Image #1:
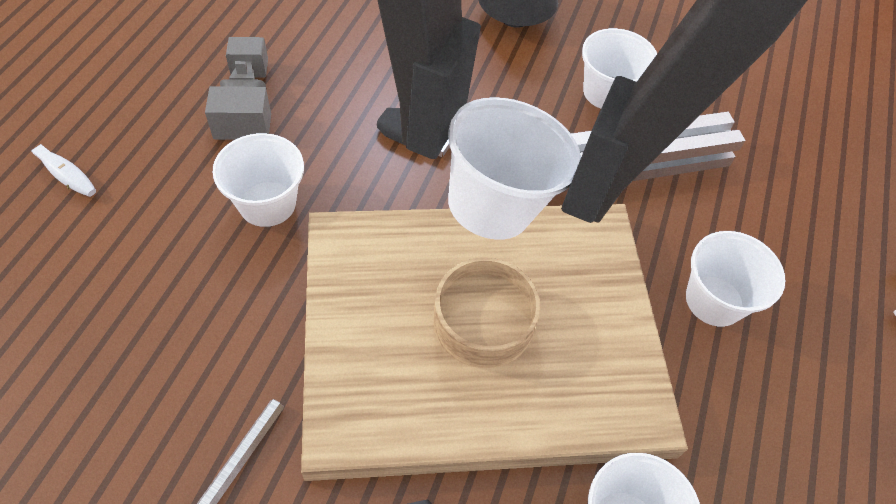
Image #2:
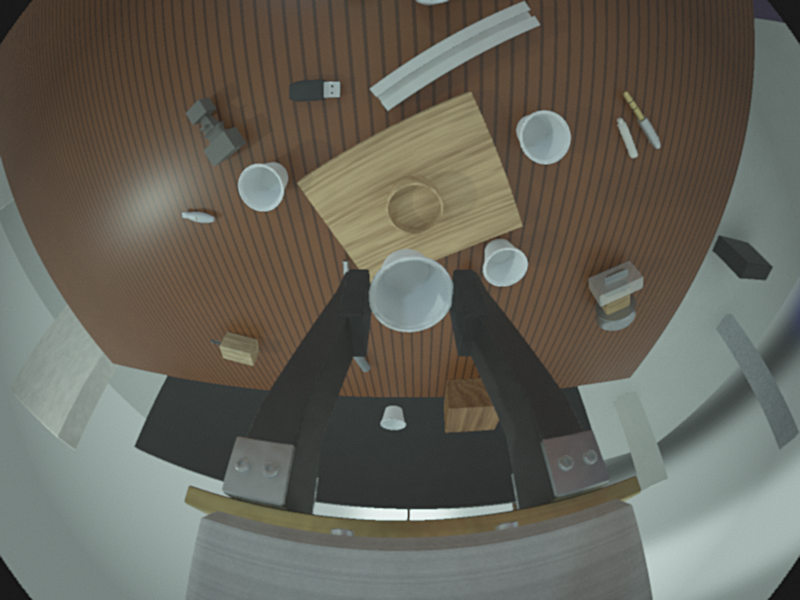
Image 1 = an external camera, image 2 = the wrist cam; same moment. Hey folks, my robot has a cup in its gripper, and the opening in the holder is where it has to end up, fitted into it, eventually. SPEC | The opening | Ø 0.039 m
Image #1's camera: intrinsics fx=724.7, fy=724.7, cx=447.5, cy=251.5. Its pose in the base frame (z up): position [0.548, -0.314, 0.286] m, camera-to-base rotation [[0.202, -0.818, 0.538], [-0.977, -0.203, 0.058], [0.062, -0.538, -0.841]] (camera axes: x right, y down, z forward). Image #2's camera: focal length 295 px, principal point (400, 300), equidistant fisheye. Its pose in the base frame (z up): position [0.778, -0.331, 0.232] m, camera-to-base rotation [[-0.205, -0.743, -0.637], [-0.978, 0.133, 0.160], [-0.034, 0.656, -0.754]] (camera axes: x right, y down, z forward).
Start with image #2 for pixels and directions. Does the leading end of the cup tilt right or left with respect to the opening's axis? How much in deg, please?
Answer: left, 7 degrees
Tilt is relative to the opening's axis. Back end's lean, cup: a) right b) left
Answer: a
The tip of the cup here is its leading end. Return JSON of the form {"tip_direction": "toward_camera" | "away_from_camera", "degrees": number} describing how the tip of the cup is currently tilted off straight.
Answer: {"tip_direction": "away_from_camera", "degrees": 11}
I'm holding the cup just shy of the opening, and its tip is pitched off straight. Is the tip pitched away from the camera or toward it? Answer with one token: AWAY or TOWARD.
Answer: AWAY
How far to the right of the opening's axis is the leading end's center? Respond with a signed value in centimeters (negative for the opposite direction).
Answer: -0.53
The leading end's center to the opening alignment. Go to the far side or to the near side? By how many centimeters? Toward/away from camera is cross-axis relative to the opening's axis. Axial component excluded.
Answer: near side, 0.65 cm
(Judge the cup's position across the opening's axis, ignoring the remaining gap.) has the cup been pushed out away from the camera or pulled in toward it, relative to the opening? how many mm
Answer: pushed out away from the camera, 6.5 mm
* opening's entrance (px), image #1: (488, 301)
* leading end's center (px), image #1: (489, 207)
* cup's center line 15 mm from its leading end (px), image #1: (503, 173)
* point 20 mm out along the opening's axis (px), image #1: (493, 276)
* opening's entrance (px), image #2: (414, 209)
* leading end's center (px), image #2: (405, 272)
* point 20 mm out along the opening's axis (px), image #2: (414, 221)
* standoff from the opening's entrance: 6.97 cm
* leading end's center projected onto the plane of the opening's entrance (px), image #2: (407, 217)
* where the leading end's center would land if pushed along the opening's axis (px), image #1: (469, 310)
